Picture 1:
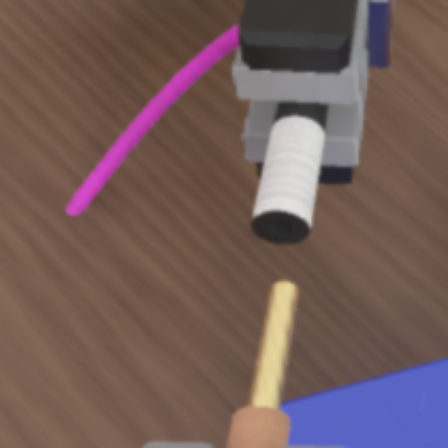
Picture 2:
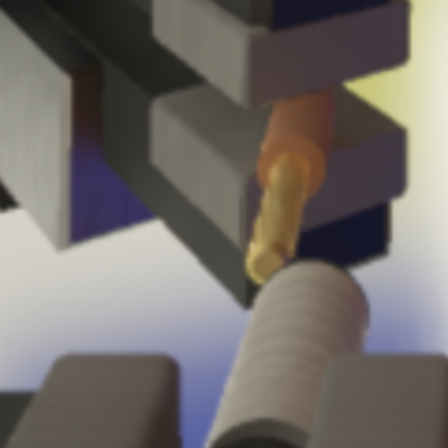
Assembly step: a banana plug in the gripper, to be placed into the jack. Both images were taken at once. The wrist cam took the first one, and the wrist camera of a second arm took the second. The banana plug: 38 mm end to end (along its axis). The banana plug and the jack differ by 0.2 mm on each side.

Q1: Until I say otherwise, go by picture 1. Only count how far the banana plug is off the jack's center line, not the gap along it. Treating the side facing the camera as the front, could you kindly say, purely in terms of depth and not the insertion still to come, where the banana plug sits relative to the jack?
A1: In front of it
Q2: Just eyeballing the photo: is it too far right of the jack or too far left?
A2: It's too far right.
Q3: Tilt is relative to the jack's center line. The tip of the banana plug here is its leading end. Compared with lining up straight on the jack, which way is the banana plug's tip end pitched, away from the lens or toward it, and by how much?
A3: Away from the lens, 3°
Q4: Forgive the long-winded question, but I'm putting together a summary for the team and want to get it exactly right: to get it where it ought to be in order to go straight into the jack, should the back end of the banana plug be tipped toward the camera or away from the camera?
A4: Away
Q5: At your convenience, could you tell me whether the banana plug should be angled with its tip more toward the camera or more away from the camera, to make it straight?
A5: Toward
